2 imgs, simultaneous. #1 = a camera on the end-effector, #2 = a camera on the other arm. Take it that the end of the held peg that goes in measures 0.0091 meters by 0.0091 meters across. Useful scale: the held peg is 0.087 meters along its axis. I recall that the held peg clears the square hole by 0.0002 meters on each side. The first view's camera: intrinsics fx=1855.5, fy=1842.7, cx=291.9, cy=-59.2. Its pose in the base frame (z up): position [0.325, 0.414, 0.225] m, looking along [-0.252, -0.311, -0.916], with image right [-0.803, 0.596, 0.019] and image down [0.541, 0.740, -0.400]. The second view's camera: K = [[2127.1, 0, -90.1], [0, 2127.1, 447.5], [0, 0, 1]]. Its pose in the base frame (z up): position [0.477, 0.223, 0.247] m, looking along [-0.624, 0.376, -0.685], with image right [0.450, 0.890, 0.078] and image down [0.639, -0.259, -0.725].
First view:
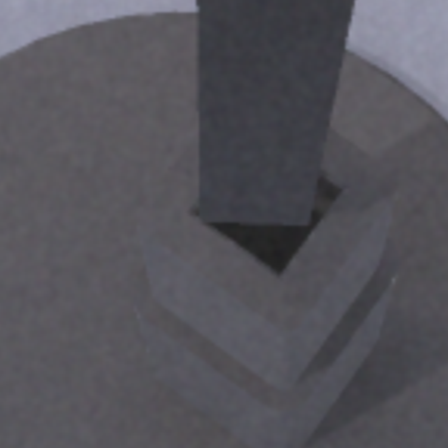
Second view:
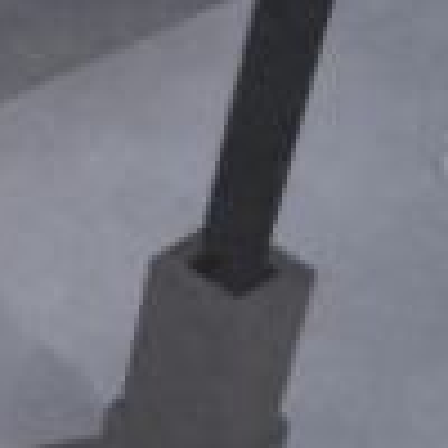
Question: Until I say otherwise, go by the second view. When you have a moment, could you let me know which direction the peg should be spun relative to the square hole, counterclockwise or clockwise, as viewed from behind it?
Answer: Clockwise

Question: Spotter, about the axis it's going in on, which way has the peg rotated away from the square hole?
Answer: Counterclockwise

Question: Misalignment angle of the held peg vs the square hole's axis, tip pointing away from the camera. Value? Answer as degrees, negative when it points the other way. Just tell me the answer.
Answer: -1.4

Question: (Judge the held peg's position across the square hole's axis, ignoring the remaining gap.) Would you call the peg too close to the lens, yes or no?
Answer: Yes

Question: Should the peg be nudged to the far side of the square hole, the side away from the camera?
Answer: Yes

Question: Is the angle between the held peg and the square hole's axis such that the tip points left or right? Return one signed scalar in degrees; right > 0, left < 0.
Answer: -0.7

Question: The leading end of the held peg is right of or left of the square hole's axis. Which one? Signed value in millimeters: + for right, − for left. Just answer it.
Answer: -0.7
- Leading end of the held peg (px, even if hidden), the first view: [256, 172]
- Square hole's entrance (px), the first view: [268, 200]
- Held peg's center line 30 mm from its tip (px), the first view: [266, 57]
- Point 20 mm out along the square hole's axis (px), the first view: [270, 130]
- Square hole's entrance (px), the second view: [233, 267]
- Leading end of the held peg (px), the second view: [234, 238]
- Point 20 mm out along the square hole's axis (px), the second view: [260, 148]
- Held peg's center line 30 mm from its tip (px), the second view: [281, 47]
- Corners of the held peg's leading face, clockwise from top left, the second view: [207, 215], [265, 227], [261, 261], [202, 249]
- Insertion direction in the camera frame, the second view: [-0.08, 0.72, 0.68]
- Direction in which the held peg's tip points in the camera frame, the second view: [-0.10, 0.74, 0.67]
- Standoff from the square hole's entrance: 5.7 mm
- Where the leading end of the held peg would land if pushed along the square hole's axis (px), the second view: [226, 271]
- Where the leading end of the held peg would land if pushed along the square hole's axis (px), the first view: [255, 191]

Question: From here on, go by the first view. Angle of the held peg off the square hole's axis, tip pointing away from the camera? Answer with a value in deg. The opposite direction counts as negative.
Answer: 0.8

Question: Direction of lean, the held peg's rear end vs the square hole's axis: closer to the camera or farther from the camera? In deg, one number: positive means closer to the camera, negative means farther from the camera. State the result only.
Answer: 0.8
